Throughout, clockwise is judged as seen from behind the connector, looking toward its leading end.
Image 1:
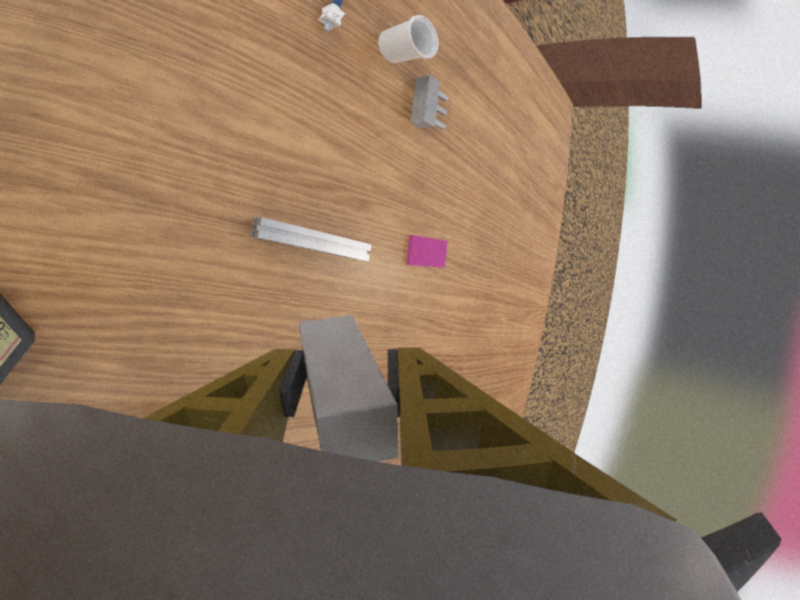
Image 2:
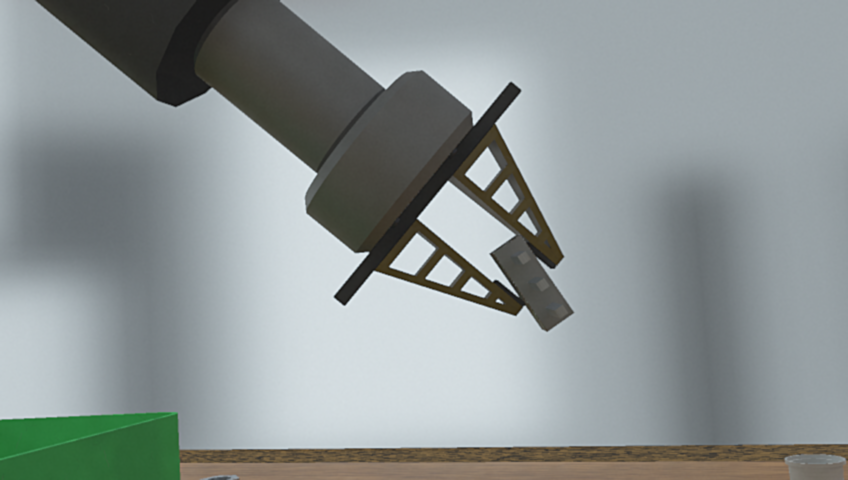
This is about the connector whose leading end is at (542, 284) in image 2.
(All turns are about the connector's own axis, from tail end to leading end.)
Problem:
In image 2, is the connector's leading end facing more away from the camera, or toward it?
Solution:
Toward
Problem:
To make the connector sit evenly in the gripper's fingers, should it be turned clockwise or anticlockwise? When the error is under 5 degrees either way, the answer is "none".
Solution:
Clockwise
